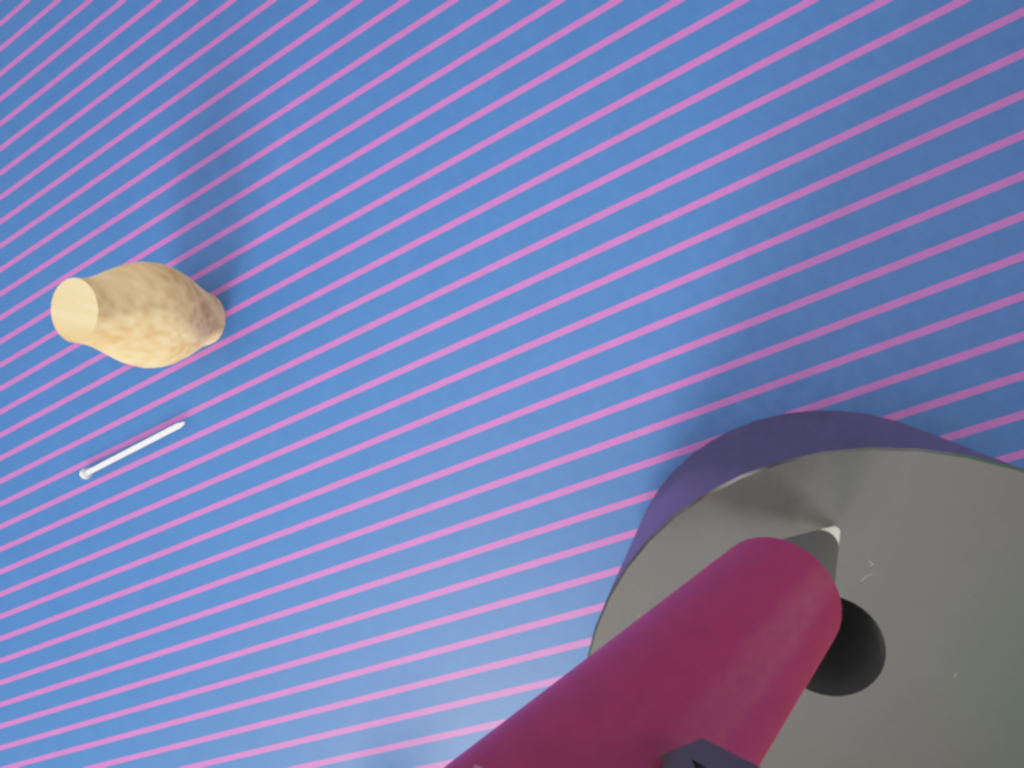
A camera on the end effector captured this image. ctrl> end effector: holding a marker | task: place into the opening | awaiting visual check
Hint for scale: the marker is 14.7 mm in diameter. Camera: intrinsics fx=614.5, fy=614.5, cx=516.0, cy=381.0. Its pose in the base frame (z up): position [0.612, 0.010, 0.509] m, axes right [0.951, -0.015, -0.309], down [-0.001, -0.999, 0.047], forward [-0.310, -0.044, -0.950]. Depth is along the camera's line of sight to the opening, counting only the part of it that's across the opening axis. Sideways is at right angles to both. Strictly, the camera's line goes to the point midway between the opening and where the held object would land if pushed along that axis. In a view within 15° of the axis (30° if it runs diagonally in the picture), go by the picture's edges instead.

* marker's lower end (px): (834, 530)
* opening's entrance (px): (827, 645)
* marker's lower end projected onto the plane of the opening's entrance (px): (832, 527)
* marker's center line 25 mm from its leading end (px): (791, 579)
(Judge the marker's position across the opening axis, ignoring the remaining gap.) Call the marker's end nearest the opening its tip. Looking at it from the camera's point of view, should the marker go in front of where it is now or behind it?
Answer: behind
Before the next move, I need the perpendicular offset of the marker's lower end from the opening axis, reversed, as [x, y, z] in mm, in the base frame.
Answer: [-0.6, -20.0, 0.0]
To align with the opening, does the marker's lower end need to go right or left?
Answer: left
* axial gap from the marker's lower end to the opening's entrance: 1.9 mm
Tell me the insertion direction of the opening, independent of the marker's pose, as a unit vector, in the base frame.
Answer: [0.00, 0.00, -1.00]
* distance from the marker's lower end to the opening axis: 20.0 mm
